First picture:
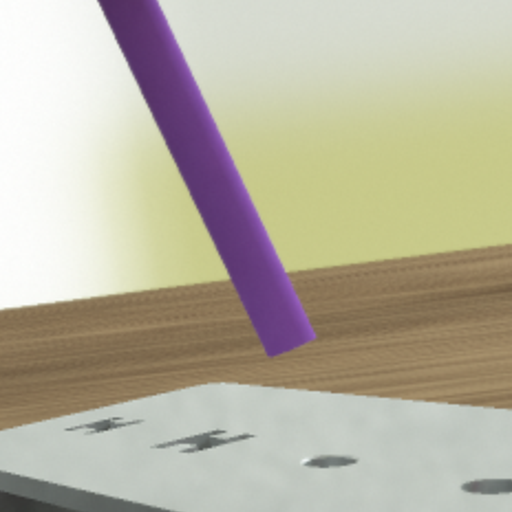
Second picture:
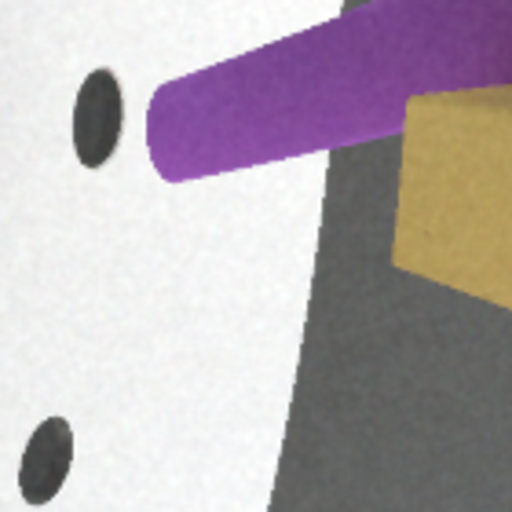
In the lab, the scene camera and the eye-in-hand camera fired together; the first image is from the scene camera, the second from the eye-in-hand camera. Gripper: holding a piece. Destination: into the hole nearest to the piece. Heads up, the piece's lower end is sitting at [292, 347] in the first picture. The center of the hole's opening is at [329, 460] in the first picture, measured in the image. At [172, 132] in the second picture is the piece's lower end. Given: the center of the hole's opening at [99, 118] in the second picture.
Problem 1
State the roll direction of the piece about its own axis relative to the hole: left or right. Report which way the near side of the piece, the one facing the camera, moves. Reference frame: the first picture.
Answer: Right
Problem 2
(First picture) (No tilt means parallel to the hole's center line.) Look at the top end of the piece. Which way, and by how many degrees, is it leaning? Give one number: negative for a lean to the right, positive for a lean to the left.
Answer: +17°
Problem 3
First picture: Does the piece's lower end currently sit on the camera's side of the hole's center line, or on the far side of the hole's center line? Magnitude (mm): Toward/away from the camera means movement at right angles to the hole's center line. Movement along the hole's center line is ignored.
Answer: Camera's side, 2 mm
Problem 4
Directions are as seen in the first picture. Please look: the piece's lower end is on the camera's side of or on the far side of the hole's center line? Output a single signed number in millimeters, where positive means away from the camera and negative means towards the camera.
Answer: -2
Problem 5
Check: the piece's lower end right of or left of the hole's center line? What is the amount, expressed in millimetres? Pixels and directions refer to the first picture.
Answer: Left, 3 mm
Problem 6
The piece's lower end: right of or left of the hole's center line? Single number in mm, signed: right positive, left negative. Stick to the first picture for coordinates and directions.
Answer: -3
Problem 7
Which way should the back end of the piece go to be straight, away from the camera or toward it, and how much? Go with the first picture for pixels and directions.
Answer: Toward the camera, 2 degrees.
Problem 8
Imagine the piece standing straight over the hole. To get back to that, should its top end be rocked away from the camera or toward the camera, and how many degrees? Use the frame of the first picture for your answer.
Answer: Toward the camera, 2 degrees.
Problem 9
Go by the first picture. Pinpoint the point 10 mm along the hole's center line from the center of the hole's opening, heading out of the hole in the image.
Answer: [319, 388]
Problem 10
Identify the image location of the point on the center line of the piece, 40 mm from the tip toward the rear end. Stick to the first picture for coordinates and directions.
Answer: [154, 58]
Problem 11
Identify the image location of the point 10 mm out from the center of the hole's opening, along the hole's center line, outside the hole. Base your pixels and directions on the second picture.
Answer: [159, 127]
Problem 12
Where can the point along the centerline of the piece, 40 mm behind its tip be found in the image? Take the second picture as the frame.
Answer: [422, 54]
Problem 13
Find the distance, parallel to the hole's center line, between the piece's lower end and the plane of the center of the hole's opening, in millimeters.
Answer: 16 mm
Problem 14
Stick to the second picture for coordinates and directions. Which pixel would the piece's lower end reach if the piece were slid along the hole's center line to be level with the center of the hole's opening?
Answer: [72, 116]
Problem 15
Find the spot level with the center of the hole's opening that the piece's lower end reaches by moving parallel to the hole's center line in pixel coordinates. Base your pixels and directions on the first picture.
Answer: [309, 466]
